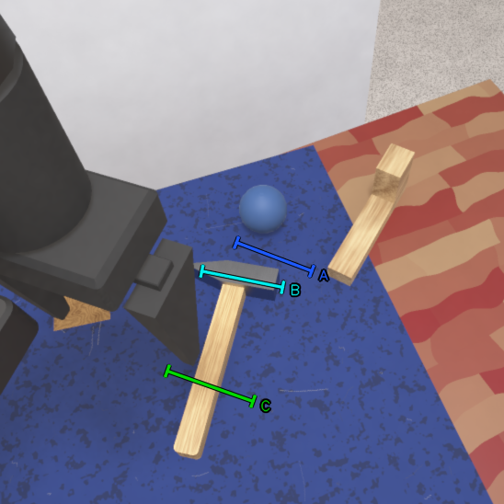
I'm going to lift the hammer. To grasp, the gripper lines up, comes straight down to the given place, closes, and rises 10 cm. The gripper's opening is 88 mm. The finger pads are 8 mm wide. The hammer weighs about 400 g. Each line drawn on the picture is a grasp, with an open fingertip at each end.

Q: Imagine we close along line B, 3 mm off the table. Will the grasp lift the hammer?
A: No
